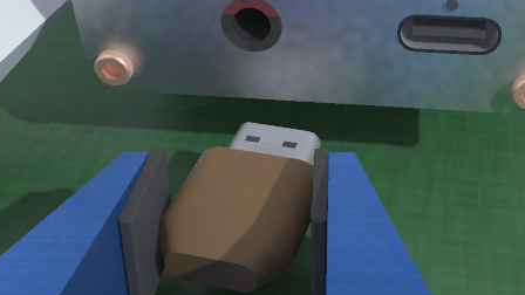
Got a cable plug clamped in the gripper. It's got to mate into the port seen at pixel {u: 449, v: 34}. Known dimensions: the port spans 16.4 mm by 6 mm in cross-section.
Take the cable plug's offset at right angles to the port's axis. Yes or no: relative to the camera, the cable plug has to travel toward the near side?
Yes
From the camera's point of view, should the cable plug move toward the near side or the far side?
Toward the near side.
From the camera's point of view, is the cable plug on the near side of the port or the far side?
The far side.
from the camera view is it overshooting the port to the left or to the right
to the left
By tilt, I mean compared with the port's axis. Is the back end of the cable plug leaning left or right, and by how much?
Left, 8°
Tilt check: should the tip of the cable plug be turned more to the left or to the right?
left
